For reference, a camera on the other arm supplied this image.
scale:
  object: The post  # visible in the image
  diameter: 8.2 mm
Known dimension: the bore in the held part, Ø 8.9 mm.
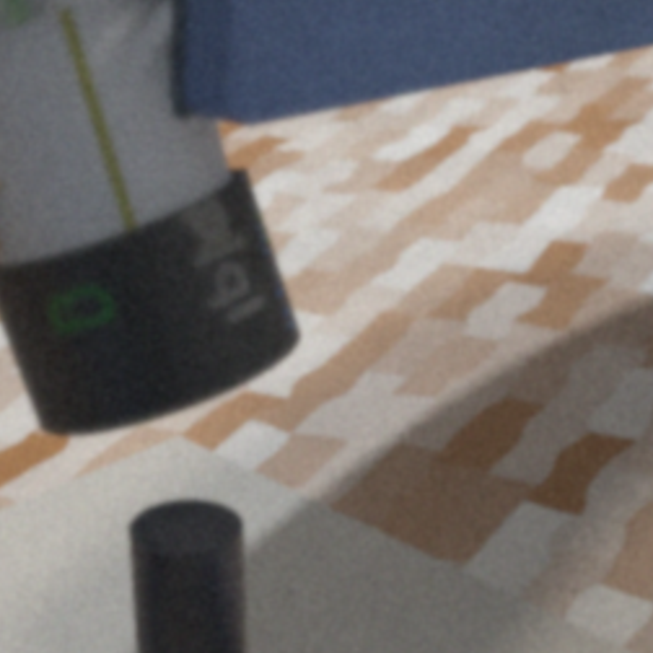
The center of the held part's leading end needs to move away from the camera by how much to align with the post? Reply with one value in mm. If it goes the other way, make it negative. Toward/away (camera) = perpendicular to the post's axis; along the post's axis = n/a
4
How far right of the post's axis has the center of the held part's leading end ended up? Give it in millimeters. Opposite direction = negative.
-1
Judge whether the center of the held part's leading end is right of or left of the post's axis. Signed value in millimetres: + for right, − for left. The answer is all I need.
-1
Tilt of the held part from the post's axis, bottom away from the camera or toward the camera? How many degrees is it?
toward, 11°
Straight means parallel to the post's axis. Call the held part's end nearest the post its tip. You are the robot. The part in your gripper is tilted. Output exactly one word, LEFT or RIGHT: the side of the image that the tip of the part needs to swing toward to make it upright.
LEFT
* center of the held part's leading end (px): (170, 382)
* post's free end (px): (185, 526)
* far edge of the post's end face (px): (184, 499)
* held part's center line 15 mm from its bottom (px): (93, 164)
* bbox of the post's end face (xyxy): [128, 499, 243, 555]
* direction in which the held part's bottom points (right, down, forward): [0.34, 0.90, 0.26]
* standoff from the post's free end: 13 mm
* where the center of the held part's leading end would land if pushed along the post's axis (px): (178, 553)
